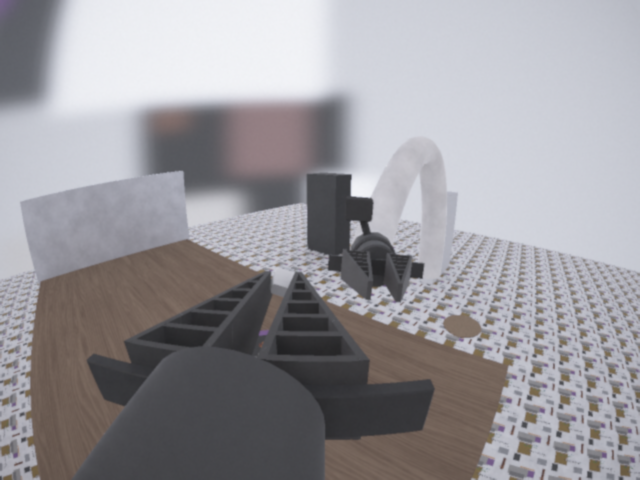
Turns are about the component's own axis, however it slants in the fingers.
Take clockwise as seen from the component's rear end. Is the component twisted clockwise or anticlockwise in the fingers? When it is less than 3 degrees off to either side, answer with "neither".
clockwise

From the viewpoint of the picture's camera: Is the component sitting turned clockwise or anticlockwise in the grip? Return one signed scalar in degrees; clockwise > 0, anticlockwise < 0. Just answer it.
19

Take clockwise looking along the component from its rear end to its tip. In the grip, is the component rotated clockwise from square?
yes
